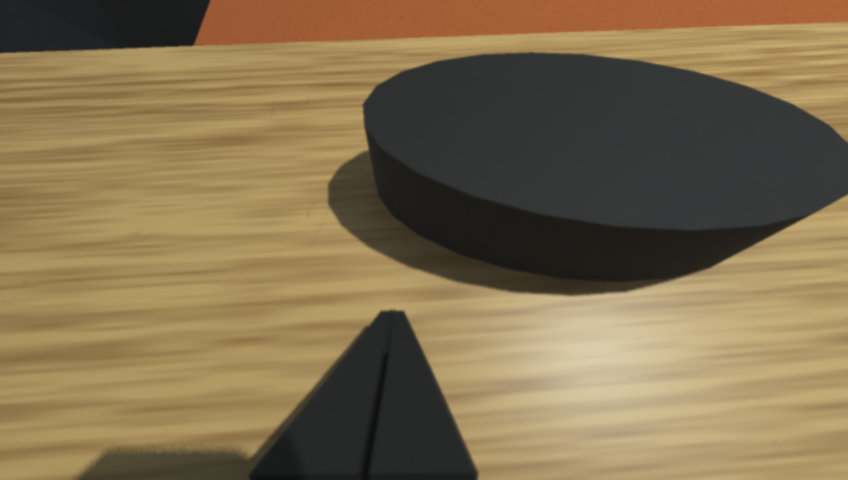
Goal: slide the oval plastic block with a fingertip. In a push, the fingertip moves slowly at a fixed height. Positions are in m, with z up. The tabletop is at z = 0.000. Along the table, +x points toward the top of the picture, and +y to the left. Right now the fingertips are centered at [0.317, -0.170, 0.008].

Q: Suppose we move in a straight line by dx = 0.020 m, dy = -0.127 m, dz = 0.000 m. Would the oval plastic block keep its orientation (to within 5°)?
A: Yes

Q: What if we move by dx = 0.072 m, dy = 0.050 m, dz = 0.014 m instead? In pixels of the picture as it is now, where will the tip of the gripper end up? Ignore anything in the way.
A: [276, 137]
